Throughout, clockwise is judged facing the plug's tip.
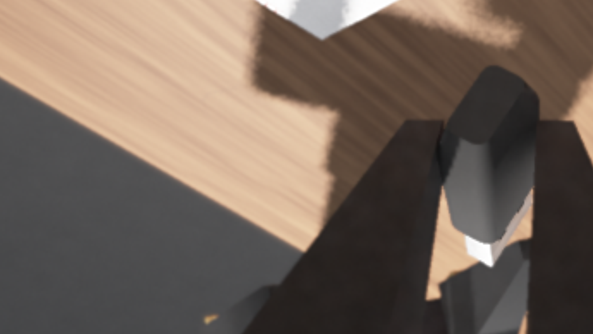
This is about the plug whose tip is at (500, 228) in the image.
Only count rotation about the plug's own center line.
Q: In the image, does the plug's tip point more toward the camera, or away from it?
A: away
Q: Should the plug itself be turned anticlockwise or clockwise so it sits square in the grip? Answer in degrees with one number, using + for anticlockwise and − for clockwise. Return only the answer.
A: -29
